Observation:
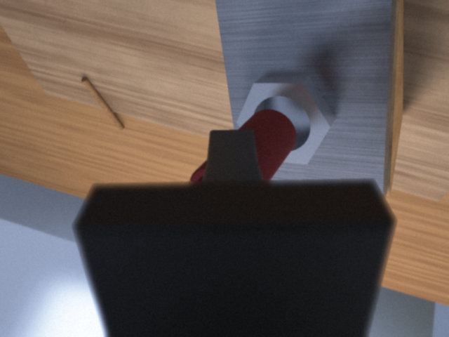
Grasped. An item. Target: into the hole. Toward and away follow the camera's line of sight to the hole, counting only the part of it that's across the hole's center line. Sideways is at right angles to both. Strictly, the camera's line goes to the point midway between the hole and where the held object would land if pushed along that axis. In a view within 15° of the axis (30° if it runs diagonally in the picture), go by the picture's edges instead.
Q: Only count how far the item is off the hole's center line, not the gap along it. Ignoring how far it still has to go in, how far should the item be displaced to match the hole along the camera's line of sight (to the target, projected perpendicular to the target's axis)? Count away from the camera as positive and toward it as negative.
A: +1.3 mm

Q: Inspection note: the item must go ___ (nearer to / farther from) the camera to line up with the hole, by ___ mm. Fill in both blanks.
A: Farther from, 1.3 mm

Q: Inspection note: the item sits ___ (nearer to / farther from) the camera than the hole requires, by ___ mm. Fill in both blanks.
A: Nearer to, 1.3 mm
